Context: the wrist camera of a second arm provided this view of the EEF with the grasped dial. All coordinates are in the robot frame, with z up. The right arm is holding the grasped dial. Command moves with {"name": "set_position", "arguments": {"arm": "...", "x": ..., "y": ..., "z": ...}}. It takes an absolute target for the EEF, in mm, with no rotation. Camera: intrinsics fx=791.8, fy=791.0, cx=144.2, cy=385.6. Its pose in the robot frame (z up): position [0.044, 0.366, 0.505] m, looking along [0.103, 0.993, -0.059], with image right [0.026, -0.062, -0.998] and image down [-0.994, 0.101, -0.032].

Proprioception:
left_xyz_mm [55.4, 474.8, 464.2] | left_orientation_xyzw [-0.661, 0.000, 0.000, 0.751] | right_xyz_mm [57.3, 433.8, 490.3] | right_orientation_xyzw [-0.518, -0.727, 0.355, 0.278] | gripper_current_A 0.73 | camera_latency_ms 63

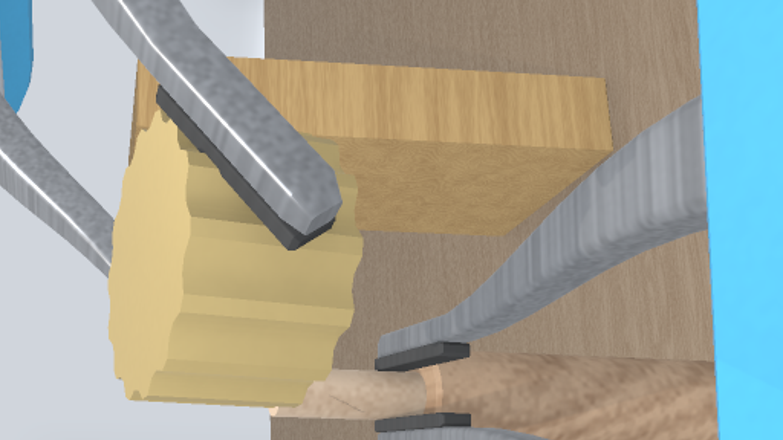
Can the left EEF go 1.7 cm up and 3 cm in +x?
{"name": "set_position", "arguments": {"arm": "left", "x": 85.4, "y": 474.8, "z": 481.2}}

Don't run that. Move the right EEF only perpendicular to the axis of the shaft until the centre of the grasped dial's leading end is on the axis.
{"name": "set_position", "arguments": {"arm": "right", "x": 50.0, "y": 469.9, "z": 492.0}}
